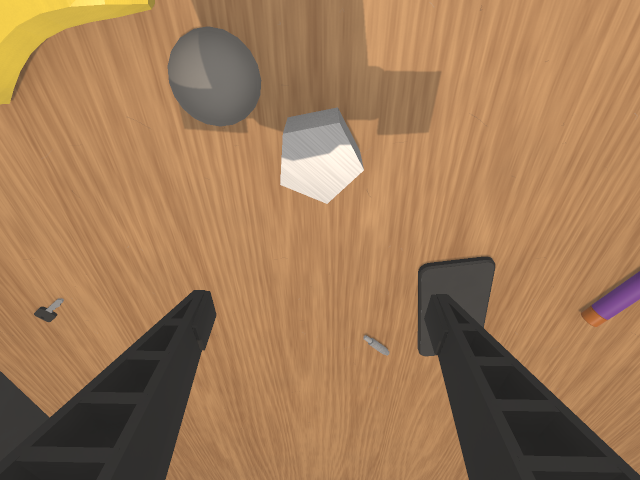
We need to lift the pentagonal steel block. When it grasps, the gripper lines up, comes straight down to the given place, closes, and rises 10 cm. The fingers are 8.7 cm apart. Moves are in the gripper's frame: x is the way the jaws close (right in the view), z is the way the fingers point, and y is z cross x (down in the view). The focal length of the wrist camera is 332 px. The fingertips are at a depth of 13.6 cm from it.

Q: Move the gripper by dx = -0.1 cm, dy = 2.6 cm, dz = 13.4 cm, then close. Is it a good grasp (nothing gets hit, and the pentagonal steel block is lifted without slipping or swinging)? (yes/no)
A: no
